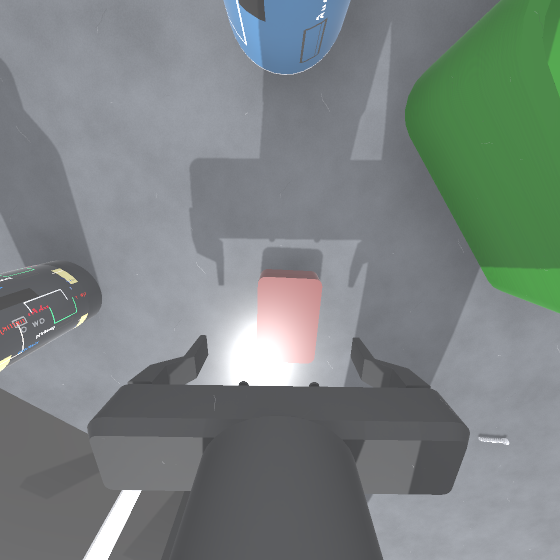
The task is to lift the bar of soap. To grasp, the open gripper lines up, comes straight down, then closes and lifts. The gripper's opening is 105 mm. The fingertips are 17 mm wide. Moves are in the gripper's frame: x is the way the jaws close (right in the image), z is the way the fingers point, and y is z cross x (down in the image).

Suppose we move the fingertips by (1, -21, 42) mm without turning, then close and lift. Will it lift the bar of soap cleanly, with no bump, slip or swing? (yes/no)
yes

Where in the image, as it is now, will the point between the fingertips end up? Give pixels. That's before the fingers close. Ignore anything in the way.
(281, 297)

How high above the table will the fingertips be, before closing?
5 mm

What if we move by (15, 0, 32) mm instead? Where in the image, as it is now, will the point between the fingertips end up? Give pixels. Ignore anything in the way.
(297, 324)

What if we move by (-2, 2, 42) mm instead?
(277, 320)

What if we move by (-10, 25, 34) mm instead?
(268, 348)

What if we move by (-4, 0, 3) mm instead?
(274, 344)

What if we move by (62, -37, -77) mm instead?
(452, 384)

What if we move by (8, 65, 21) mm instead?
(287, 394)
